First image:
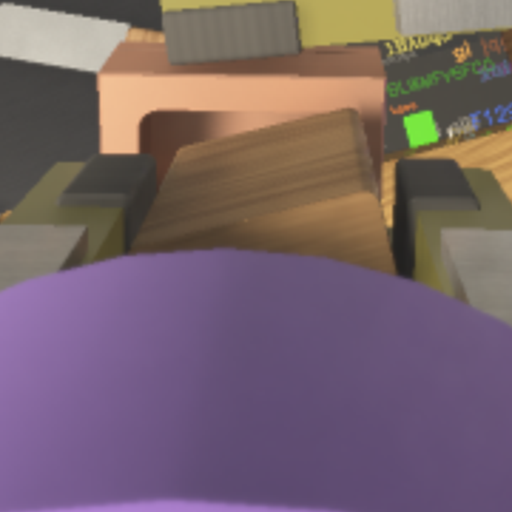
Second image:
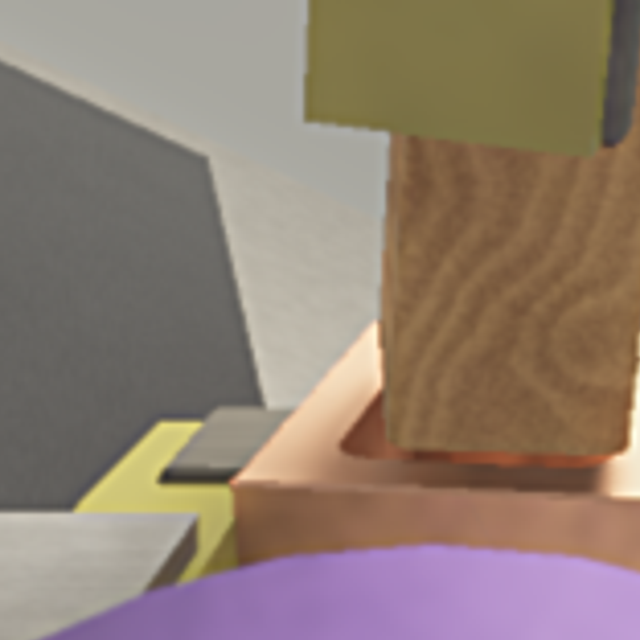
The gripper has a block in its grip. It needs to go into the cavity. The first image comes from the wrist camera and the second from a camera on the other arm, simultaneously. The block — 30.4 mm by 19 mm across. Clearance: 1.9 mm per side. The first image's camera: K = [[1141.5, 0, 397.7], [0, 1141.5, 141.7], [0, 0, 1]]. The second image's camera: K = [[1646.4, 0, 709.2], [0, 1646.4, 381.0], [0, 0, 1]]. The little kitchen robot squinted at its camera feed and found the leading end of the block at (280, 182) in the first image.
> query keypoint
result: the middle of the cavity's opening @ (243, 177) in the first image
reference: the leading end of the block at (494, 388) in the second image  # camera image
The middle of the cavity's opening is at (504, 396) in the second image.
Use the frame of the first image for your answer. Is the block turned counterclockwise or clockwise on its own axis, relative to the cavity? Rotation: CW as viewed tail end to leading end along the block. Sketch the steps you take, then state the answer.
Across its leading end, its midline runs from (189, 204) to (371, 160)
Matched to the cavity, that would run from (186, 180) to (373, 183)
So it's rolled about 15° counterclockwise
So: counterclockwise
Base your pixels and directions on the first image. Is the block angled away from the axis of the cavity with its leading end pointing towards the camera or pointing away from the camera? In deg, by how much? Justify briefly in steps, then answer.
Leading end at (280, 182)
30 mm back along its center line: (275, 237)
If it were straight, that would be at (276, 254)
The difference has a component of 17.4 px towards the camera
At about 6.7 px/mm, that's 17.4 / 6.7 = 2.6 mm
Its tail end leans asin(2.6 / 30) = 5° that way, so its leading end points away from the camera
So: away, 5°
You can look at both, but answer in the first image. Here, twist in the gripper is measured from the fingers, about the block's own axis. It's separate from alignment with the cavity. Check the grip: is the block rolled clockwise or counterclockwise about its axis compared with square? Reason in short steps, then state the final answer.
Across its leading end, its midline runs from (189, 204) to (371, 160)
Square in the fingers, that would run from (186, 180) to (373, 183)
So it's rolled about 15° counterclockwise
So: counterclockwise
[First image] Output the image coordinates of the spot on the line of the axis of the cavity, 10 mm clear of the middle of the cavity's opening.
(240, 198)
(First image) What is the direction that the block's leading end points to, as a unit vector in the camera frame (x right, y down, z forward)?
[-0.08, -0.22, 0.97]
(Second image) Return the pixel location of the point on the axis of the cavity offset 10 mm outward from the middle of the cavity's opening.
(503, 288)
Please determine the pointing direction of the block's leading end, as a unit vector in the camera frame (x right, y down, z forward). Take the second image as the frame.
[-0.12, 0.95, 0.30]
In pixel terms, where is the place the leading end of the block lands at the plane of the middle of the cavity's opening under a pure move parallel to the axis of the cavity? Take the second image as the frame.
(495, 418)
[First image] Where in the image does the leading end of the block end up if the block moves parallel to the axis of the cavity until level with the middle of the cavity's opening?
(280, 176)
